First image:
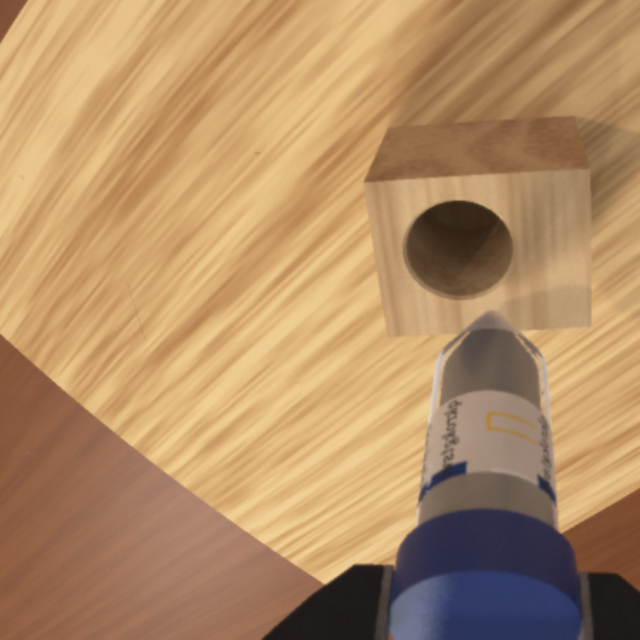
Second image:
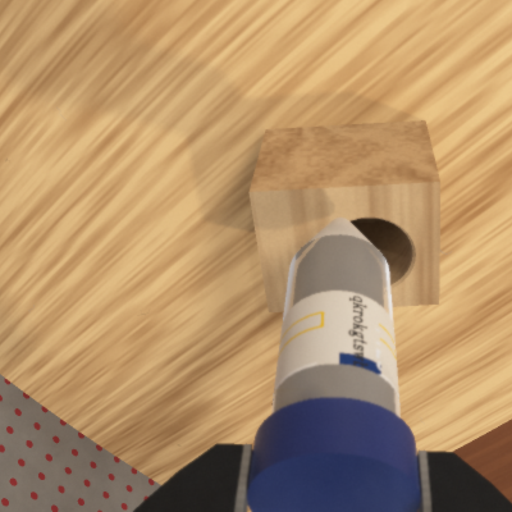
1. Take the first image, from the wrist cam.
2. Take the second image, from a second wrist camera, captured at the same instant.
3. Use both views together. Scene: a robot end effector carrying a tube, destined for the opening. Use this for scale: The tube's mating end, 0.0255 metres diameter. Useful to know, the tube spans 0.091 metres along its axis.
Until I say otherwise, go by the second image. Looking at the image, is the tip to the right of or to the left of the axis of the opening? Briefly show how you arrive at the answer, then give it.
Tip at [340, 227], opening at [368, 257]
Gap along the axis ≈ 7.6 mm
Pushed straight in, it lands at [340, 212]
Its miss has a component of 27.3 px to the left
Scale that way ≈ 3.37 px/mm
Offset = 27.3 / 3.37 = 8.1 mm
=> left
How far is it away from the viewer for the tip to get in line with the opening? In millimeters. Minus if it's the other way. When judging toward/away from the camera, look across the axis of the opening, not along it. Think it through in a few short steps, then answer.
The second image: tip at [340, 227], opening at [368, 257]
The first image: tip at [492, 320], opening at [459, 251]
Let g be the gap along the axis, d the offset away from the second image's camera, and s the offset to the right in the second image
s ≈ -8.1 mm
In the second image it looks -8.7 mm out along the axis: 0.58 g + 0.81 d + 0.03 s = -8.7
In the first image it looks 16.4 mm out along the axis: 0.46 g - 0.88 d + 0.12 s = 16.4
Solving: g = 7.5 mm, d = -15.8 mm
=> 15.8
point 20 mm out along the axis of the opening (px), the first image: [454, 291]
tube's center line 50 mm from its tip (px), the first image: [488, 456]
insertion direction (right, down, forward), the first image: [0.01, -0.47, 0.89]
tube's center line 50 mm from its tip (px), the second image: [337, 349]
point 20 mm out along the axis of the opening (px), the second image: [369, 298]
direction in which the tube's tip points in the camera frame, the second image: [0.01, -0.47, 0.89]
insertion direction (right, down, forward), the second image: [0.01, -0.47, 0.89]
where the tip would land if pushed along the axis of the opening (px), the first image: [492, 304]
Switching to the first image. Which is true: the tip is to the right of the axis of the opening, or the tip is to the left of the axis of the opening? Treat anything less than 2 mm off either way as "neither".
right
